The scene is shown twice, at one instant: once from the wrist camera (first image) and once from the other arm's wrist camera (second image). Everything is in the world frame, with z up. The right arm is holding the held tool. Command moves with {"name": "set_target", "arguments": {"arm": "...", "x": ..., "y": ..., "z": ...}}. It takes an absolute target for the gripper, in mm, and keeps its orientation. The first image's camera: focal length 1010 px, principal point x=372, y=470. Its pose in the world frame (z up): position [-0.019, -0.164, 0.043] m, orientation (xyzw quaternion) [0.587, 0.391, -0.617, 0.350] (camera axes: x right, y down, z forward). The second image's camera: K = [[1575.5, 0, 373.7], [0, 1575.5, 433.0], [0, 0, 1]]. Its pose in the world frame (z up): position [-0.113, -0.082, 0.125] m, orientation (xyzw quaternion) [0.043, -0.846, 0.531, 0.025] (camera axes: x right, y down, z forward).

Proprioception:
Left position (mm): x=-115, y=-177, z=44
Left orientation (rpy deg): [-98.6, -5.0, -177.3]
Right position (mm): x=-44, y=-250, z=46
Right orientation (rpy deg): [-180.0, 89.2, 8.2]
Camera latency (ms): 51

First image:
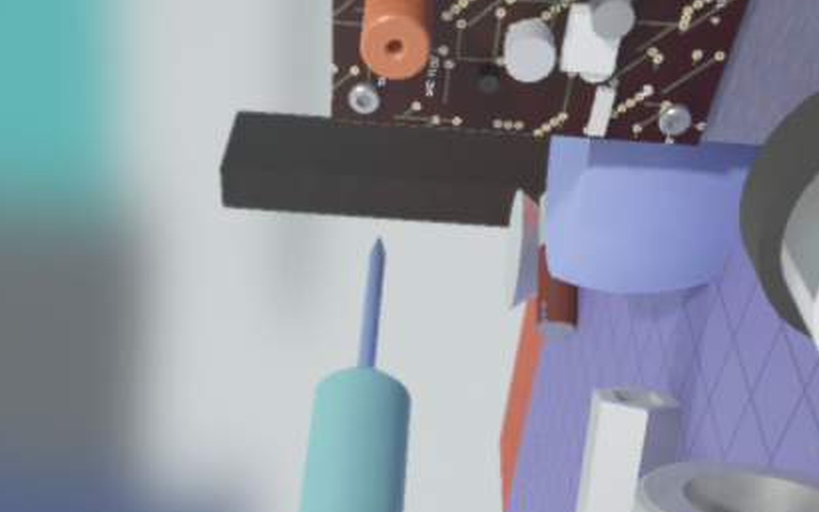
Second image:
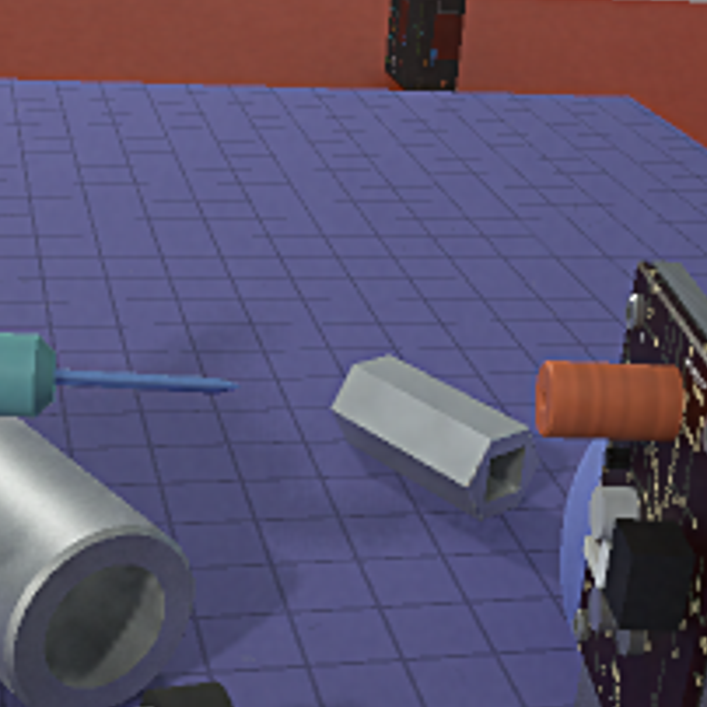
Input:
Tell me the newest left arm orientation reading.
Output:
[-98.6, -5.0, -177.3]

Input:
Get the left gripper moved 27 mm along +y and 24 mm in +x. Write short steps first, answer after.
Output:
Now at x=-115, y=-177, z=44
Move by x=24, y=27, z=0
x: -115 + 24 = -91
y: -177 + 27 = -150
z: 44 + 0 = 44
Answer: {"name": "set_target", "arguments": {"arm": "left", "x": -91, "y": -150, "z": 44}}
